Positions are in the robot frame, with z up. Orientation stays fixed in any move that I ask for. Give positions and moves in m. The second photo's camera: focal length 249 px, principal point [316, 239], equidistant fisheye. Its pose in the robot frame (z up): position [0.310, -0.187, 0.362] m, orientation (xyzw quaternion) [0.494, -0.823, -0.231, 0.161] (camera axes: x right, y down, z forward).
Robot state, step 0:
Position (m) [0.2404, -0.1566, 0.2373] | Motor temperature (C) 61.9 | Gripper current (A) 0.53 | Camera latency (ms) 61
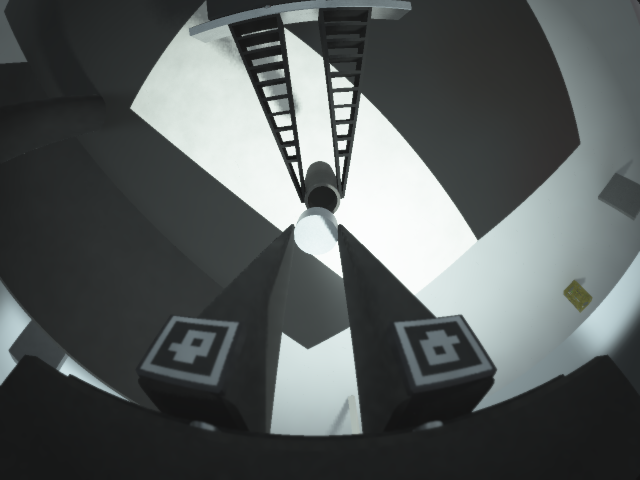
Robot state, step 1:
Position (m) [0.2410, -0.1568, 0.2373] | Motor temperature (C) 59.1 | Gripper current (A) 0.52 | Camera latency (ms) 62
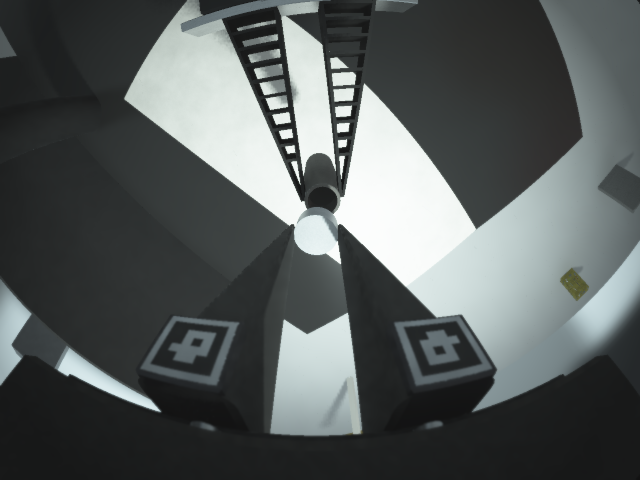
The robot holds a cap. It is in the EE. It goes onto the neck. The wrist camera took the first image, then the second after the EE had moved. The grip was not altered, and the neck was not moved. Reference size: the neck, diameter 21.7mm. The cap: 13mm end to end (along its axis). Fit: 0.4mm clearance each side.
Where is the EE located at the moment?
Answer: [0.2410, -0.1568, 0.2373]
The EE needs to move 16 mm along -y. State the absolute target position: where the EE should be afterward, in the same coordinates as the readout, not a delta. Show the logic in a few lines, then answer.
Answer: Now at [0.2410, -0.1568, 0.2373]
Move by [0.0000, -0.0160, 0.0000]
x: 0.2410 + 0.0000 = 0.2410
y: -0.1568 - 0.0160 = -0.1728
z: 0.2373 + 0.0000 = 0.2373
Answer: [0.2410, -0.1728, 0.2373]
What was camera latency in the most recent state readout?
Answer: 62 ms
